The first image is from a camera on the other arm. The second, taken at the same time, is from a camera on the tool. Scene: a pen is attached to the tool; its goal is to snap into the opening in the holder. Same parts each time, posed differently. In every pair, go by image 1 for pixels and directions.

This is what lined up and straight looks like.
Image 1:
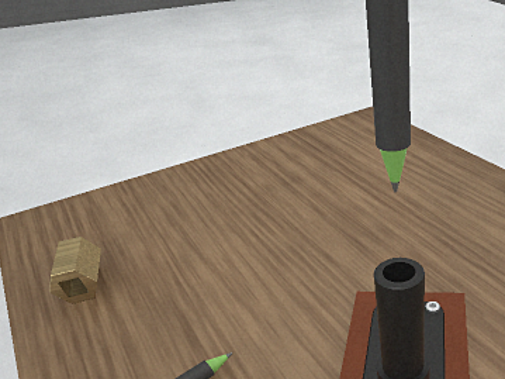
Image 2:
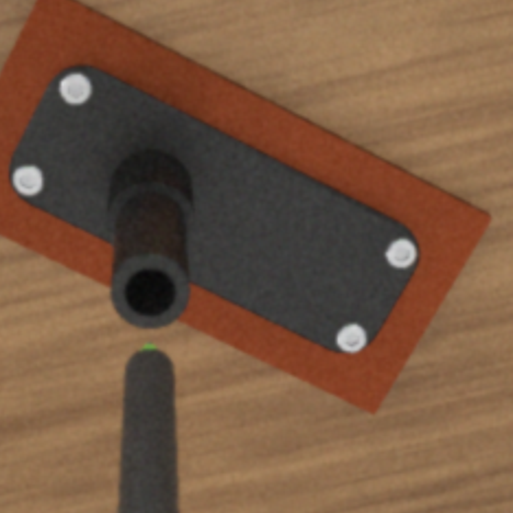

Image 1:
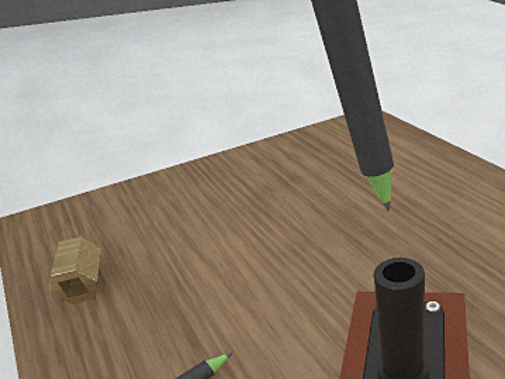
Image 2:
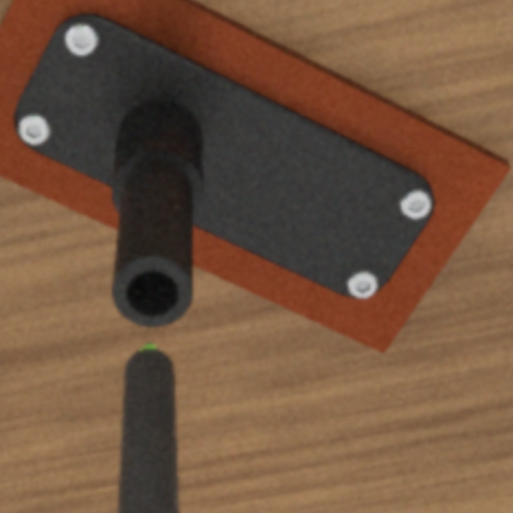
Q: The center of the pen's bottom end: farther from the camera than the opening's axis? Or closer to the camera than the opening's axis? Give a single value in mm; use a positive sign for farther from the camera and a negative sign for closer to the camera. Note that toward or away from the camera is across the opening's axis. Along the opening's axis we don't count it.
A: -0.7
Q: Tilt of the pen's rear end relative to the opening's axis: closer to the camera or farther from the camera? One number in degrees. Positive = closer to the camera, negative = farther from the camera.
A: +2
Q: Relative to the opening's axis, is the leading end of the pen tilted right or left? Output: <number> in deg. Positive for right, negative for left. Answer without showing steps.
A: +10
